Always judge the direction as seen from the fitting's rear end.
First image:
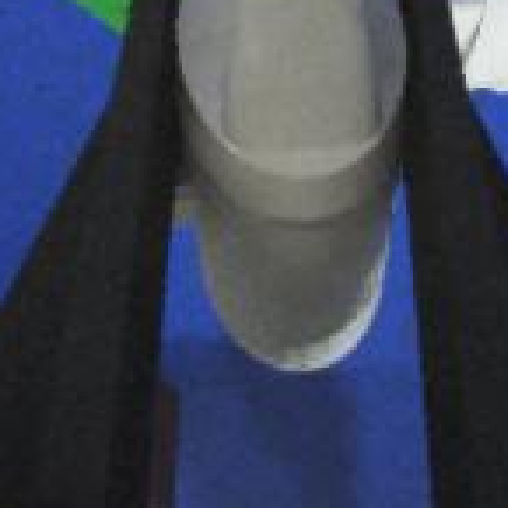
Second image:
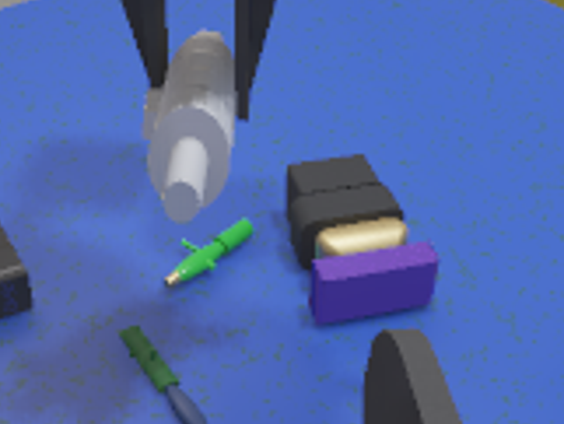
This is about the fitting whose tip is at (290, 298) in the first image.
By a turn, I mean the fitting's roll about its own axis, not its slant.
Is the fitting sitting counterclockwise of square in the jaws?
yes
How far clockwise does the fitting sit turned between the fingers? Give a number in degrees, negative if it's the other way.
-6
